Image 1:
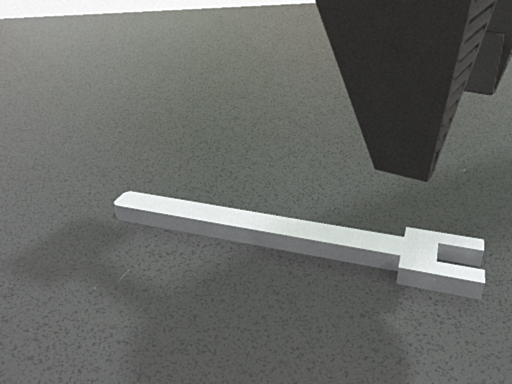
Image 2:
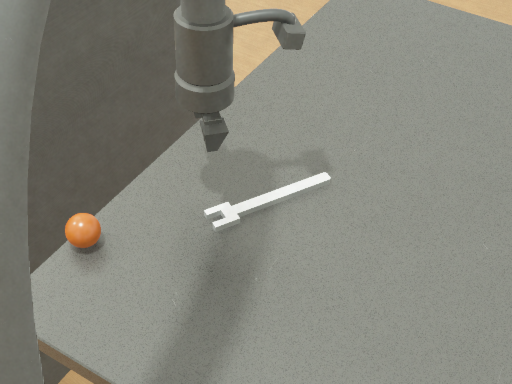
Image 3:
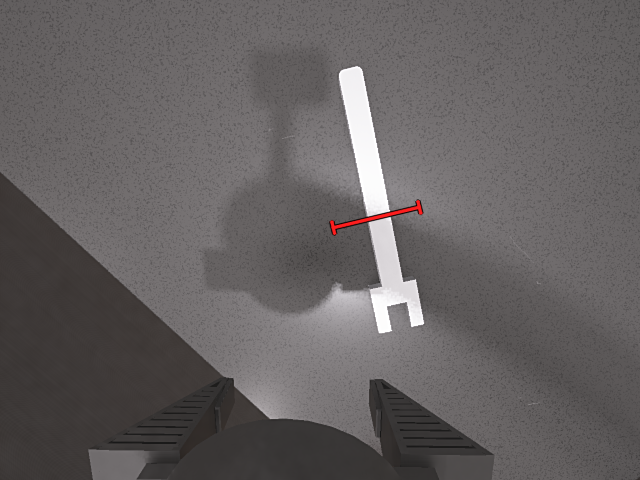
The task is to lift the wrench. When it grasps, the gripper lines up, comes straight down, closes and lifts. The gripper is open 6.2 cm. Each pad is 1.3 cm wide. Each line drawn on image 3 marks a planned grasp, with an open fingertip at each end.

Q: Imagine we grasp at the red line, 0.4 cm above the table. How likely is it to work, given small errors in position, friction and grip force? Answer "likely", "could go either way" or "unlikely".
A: likely
